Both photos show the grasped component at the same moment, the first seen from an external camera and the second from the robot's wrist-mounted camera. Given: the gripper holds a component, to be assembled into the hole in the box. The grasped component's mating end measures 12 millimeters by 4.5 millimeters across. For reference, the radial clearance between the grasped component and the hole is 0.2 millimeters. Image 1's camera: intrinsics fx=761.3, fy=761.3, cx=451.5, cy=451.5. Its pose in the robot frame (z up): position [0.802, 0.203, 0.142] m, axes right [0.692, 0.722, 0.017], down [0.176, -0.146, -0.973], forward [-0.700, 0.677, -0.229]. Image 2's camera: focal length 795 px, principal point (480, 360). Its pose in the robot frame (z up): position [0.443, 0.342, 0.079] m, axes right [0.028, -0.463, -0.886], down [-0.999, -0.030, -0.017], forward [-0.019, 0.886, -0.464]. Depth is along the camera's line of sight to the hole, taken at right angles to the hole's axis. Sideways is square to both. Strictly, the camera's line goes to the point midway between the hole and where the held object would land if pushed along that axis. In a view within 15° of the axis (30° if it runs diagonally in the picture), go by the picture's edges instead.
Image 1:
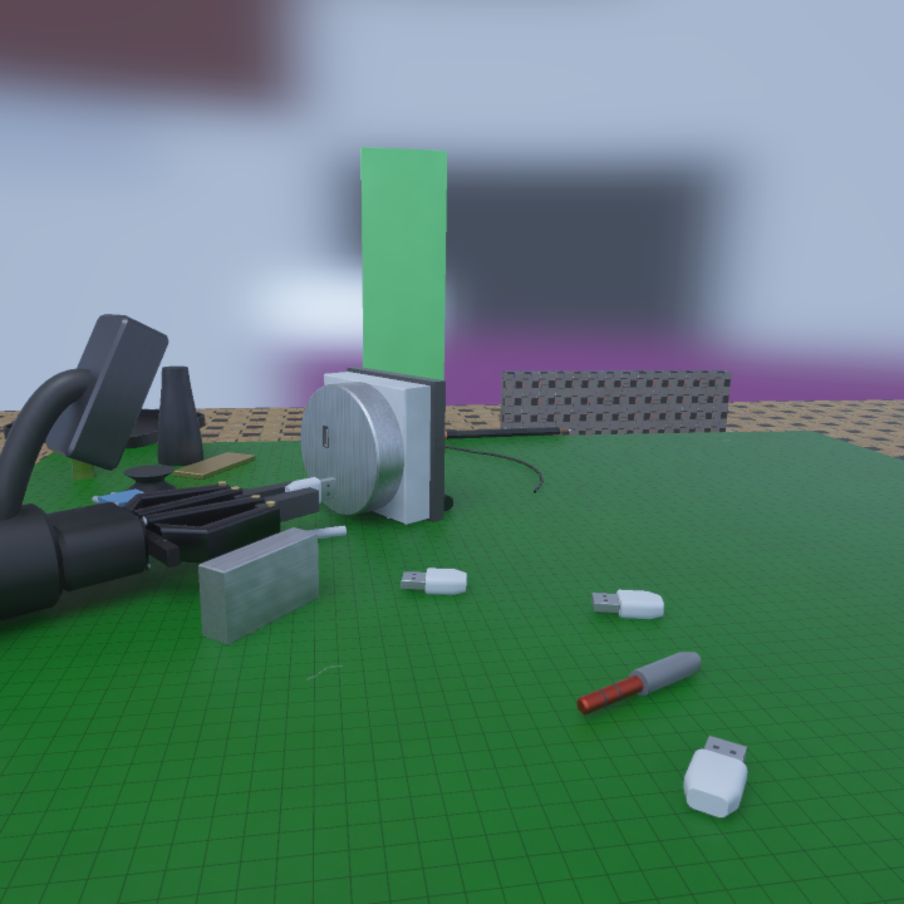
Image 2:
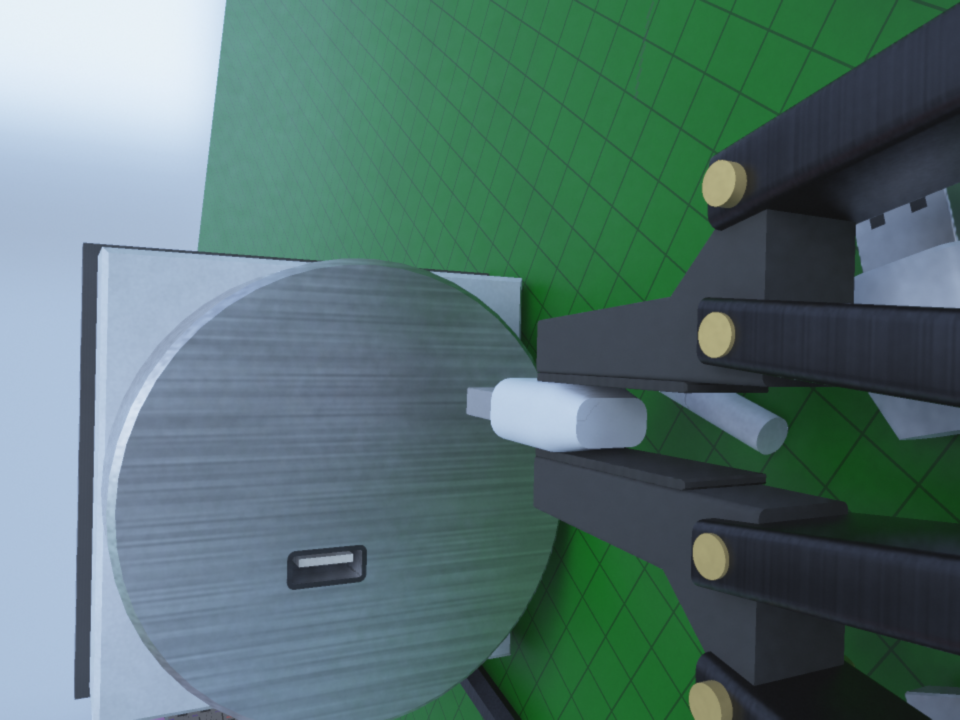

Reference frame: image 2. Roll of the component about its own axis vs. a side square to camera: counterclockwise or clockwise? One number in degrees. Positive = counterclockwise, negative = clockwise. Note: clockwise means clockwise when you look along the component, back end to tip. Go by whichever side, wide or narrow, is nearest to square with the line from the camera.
10

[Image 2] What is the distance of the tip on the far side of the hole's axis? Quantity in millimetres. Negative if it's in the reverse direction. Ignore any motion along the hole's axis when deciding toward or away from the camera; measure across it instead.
9.9

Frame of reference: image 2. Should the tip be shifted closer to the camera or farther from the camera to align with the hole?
closer

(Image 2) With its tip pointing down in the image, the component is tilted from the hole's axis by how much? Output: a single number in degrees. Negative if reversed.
-1
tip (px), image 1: (334, 487)
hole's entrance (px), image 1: (325, 436)
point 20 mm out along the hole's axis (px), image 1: (298, 441)
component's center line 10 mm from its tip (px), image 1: (320, 490)
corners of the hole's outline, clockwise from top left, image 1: (323, 426), (327, 427), (328, 446), (323, 445)
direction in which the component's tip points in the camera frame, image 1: [0.73, -0.14, 0.66]
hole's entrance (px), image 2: (327, 566)
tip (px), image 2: (497, 400)
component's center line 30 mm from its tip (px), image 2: (603, 421)
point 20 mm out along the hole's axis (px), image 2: (366, 601)
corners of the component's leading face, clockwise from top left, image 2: (466, 387), (528, 387), (527, 413), (465, 414)
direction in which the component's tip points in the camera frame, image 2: [-0.46, -0.05, 0.89]
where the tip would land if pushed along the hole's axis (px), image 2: (459, 394)
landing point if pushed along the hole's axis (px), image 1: (354, 483)

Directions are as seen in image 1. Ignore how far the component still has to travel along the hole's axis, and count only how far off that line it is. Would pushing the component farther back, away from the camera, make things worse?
No

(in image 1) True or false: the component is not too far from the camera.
True
